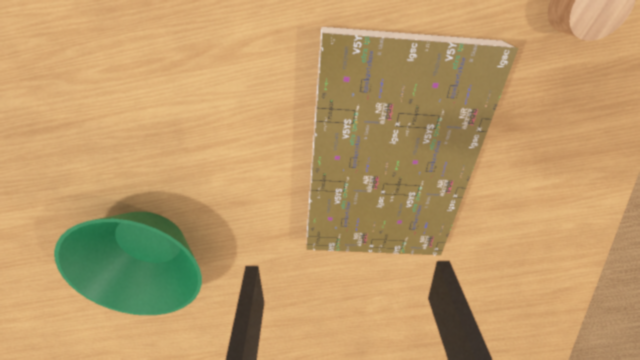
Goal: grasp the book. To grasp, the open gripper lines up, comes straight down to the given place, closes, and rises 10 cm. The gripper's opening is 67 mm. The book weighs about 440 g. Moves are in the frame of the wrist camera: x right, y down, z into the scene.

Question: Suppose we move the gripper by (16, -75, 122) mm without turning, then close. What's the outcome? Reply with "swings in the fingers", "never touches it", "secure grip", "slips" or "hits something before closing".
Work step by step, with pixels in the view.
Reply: Open fingertips: (310, 133) and (400, 131)
Their height above the table: 26 mm
Way in: clear.
Between the pads: nothing. They close 5 mm short of it.
Answer: never touches it

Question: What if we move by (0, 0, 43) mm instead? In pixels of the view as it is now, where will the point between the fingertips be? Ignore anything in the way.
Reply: (340, 256)

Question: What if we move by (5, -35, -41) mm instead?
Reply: (375, 198)

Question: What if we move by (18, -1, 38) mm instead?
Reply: (377, 257)

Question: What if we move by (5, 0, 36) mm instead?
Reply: (351, 259)

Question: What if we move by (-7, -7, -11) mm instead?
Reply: (329, 269)

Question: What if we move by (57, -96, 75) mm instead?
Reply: (430, 88)

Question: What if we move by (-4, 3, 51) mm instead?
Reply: (331, 258)

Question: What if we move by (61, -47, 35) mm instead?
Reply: (464, 164)
